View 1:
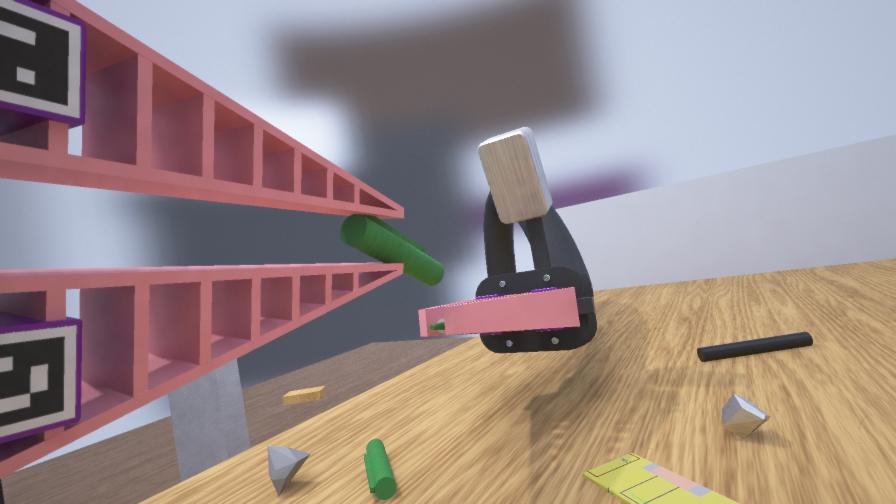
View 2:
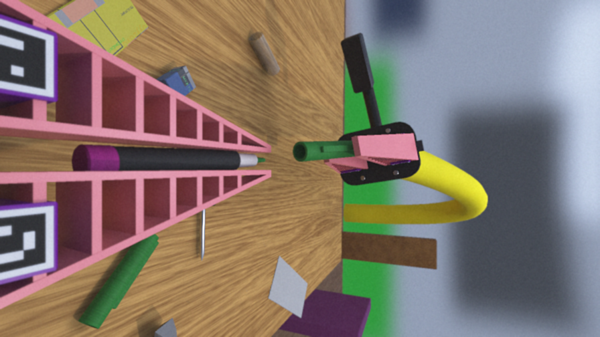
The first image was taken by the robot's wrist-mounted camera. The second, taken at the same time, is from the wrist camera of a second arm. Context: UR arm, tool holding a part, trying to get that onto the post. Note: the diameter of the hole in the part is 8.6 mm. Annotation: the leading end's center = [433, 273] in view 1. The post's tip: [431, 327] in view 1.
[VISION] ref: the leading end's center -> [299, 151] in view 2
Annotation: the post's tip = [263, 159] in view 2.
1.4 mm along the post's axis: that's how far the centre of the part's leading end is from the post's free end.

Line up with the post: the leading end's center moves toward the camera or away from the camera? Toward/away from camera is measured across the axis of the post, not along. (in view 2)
Away
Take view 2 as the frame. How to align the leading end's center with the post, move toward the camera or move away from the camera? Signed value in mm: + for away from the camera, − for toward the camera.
24.0
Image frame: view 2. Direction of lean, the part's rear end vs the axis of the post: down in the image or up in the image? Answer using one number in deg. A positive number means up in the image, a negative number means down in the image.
3
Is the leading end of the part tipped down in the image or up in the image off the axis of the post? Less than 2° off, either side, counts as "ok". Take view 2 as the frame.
Down
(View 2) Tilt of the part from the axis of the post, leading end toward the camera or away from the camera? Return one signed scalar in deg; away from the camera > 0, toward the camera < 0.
13
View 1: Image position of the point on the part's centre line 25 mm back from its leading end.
[404, 257]
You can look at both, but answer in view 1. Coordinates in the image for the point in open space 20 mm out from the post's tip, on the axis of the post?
[407, 331]
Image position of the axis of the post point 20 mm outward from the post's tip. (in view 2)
[281, 159]
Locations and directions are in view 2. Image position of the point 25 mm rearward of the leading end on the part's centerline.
[326, 150]
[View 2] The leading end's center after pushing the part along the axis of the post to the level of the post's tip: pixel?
[298, 151]
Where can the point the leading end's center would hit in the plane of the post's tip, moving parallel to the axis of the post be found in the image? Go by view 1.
[434, 273]
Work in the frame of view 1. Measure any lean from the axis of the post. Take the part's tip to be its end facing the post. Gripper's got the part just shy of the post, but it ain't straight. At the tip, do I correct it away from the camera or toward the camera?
Toward
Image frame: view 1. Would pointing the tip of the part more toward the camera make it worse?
No
